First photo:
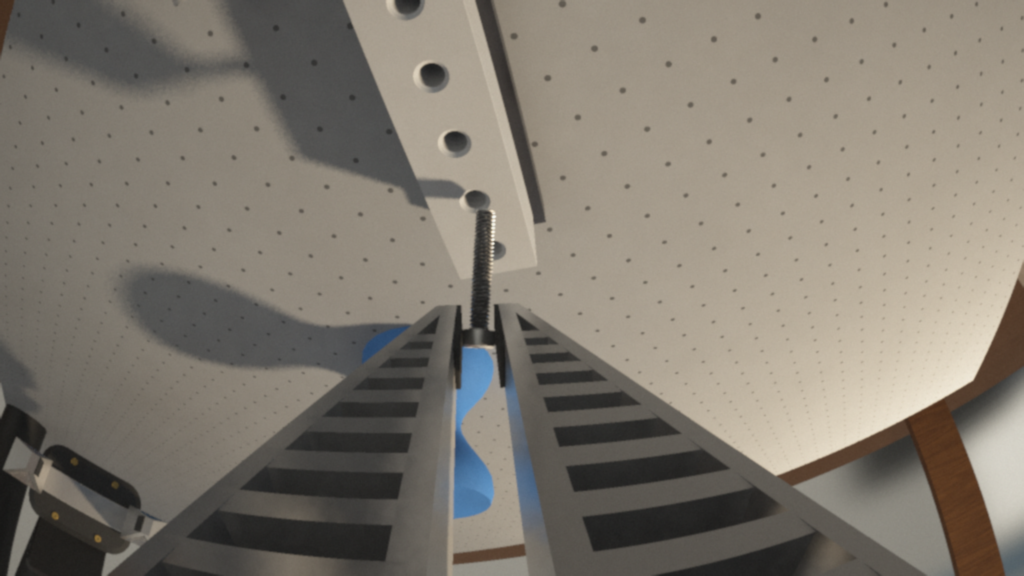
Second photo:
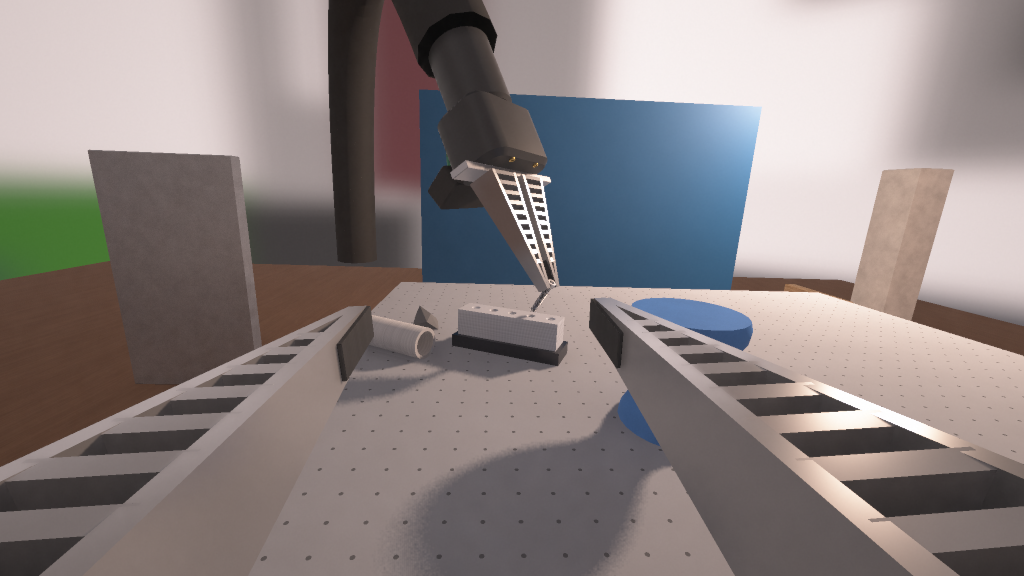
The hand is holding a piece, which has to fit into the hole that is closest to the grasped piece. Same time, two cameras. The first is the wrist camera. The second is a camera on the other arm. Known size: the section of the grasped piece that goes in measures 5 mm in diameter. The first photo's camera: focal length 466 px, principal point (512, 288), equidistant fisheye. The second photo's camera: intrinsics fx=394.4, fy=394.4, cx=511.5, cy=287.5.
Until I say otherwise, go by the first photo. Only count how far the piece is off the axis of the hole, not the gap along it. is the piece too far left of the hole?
no
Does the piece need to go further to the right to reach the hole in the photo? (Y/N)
N
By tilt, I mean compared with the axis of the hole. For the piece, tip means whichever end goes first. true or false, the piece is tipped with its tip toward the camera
true
